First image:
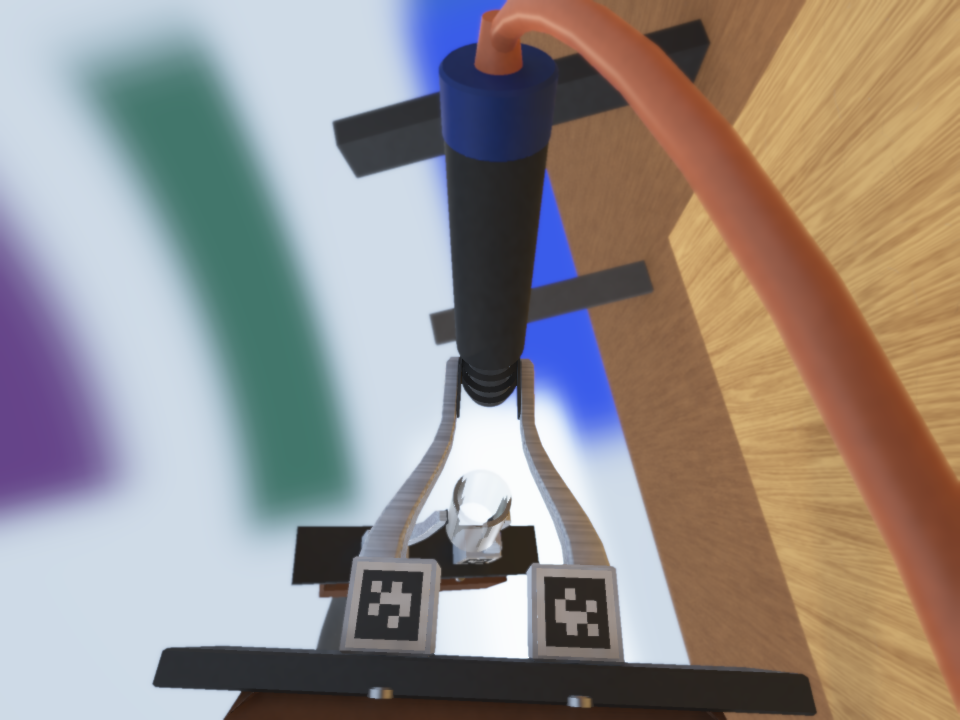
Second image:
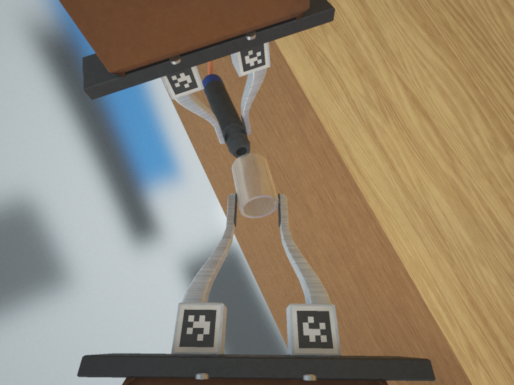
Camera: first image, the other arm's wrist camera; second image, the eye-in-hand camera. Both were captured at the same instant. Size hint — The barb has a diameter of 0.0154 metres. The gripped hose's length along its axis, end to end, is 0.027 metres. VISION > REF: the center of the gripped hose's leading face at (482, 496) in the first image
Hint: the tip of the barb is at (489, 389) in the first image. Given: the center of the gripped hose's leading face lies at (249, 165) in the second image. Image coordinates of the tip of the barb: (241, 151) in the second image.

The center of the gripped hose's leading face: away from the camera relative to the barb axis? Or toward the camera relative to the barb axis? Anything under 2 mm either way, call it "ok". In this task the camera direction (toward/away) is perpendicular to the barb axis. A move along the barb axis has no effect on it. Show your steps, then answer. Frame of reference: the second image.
The second image: leading end at (249, 165), barb at (241, 151)
The first image: leading end at (482, 496), barb at (489, 389)
Let g be the gap along the axis, d the offset away from the second image's camera, and s the offset to the right in the second image
s ≈ 0.9 mm
In the second image it looks 8.5 mm out along the axis: 0.72 g + 0.7 d = 8.5
In the first image it looks 33.6 mm out along the axis: 0.55 g - 0.83 d + 0.08 s = 33.6
Solving: g = 31.1 mm, d = -19.8 mm
Final answer: Toward
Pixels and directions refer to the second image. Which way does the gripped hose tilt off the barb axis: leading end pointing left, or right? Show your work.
Leading end at (249, 165)
20 mm back along its center line: (256, 195)
If it were straight, that would be at (262, 194)
The difference has a component of 5.3 px left
At about 2.05 px/mm, that's 5.3 / 2.05 = 2.6 mm
Its back end leans asin(2.6 / 20) = 7° that way, so its leading end points right
Final answer: Right
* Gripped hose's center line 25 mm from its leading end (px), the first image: (473, 523)
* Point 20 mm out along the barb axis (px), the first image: (488, 423)
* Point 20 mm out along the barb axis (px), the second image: (250, 173)
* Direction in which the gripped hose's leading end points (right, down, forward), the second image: [-0.20, -0.79, 0.58]
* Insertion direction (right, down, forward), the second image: [-0.32, -0.76, 0.57]
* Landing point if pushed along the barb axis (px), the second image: (233, 129)
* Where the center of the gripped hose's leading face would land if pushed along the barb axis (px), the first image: (483, 452)
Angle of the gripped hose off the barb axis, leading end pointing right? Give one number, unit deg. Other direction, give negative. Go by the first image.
+7
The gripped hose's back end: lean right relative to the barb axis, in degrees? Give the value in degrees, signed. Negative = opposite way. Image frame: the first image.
-7
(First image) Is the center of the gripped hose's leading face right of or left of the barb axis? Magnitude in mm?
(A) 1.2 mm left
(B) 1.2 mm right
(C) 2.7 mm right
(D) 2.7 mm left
A
